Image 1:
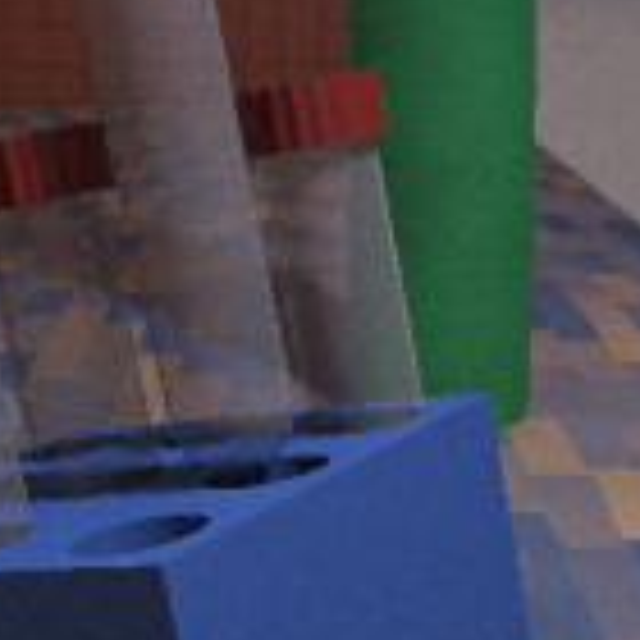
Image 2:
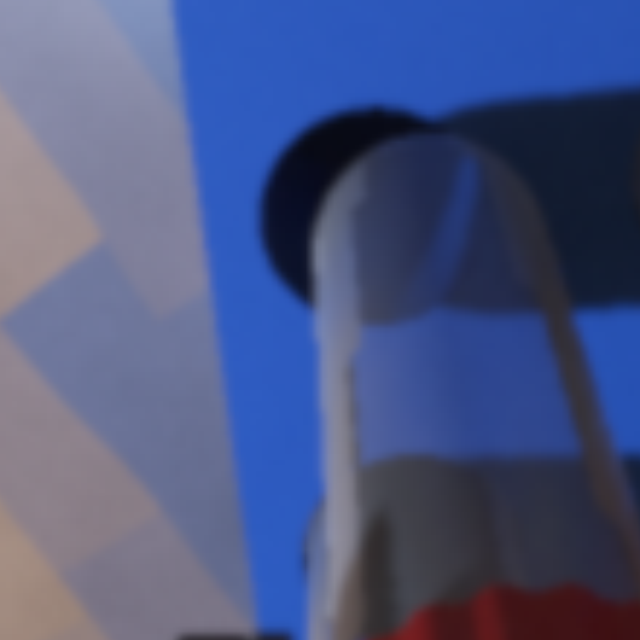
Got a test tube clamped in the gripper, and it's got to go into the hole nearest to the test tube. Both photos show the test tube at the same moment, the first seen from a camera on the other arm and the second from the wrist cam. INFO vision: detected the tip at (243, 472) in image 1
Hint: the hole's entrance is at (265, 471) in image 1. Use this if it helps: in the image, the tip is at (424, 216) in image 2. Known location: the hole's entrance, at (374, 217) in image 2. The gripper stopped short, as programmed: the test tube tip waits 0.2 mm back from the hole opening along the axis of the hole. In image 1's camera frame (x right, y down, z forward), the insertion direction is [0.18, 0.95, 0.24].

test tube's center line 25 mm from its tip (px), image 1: (213, 327)
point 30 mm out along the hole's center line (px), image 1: (230, 295)
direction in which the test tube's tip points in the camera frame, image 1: [0.19, 0.95, 0.24]
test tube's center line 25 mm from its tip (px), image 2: (441, 308)
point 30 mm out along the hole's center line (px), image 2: (386, 331)
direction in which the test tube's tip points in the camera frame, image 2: [0.00, -0.32, 0.95]
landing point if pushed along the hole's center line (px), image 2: (424, 215)
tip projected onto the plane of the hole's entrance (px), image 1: (243, 472)

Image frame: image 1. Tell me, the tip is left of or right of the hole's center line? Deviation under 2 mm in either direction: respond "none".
left

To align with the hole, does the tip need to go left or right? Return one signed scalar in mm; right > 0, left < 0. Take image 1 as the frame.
3.6

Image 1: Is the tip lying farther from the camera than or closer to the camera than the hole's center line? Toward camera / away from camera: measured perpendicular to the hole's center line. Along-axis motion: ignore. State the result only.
farther

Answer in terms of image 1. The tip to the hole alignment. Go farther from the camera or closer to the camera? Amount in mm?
3.0 mm closer

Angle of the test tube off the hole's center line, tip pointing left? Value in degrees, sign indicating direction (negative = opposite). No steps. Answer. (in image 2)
0

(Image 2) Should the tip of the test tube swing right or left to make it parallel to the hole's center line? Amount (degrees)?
0°
